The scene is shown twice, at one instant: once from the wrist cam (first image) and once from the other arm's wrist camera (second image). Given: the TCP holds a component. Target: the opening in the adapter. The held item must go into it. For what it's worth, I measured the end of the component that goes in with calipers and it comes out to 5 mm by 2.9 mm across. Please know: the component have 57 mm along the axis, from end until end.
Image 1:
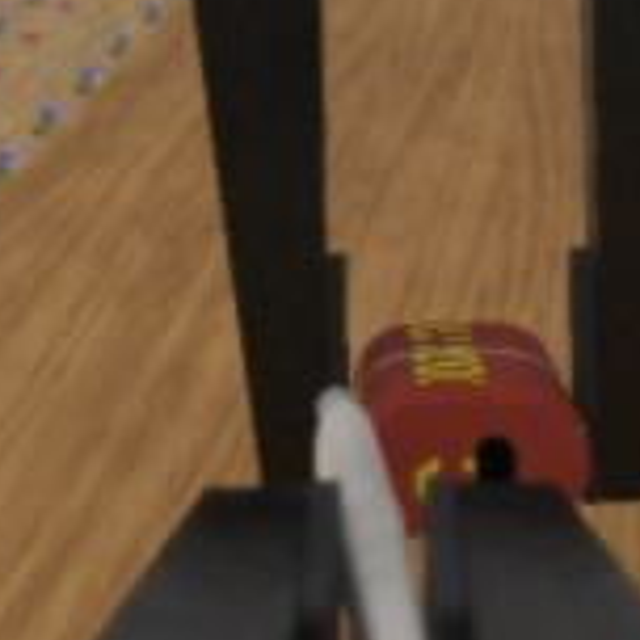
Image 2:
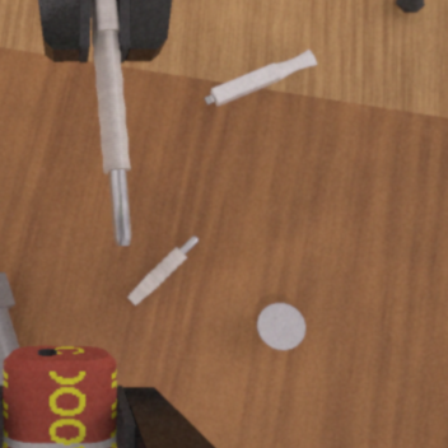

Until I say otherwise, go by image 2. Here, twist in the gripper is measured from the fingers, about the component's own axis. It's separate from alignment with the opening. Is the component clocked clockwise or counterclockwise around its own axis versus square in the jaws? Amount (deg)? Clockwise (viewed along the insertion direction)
Counterclockwise, 5 degrees

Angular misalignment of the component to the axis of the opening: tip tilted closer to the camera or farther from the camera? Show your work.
If it were straight, the component would be seen about 85° from end-on
It's seen about 88° from end-on
Its back end leans 88 - 85 = 3° farther from the camera, so its tip points closer to the camera
Final answer: Closer

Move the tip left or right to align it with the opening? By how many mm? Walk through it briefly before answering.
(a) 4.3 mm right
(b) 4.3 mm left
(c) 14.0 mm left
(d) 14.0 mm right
Tip at (123, 245), opening at (47, 352)
Gap along the axis ≈ 21.5 mm
Pushed straight in, it lands at (123, 366)
Its miss has a component of 75.5 px right
Scale that way ≈ 5.4 px/mm
Offset = 75.5 / 5.4 = 14.0 mm
Final answer: c

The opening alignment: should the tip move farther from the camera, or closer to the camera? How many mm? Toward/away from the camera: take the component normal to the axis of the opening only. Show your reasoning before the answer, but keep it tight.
Image 2: tip at (123, 245), opening at (47, 352)
Image 1: tip at (336, 414), opening at (495, 468)
Let g be the gap along the axis, d the offset away from image 2's camera, and s the offset to the right in image 2
s ≈ 14.0 mm
In image 2 it looks 18.3 mm out along the axis: 0.97 g + 0.25 d - 0.02 s = 18.3
In image 1 it looks -6.9 mm out along the axis: 0.24 g + 0.94 d - 0.25 s = -6.9
Solving: g = 21.5 mm, d = -9.1 mm
Final answer: Farther, 9.1 mm

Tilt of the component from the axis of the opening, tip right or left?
Right

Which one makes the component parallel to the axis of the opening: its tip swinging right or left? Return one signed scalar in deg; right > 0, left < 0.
-5

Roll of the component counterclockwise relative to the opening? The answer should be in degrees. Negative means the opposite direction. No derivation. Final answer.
5
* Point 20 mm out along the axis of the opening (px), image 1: (511, 530)
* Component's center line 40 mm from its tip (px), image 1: (379, 597)
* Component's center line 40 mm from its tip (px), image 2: (104, 23)
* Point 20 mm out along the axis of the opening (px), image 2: (47, 249)
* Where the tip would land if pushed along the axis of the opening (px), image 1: (341, 362)

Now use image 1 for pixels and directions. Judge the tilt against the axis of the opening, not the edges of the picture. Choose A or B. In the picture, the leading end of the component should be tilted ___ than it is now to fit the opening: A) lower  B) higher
A
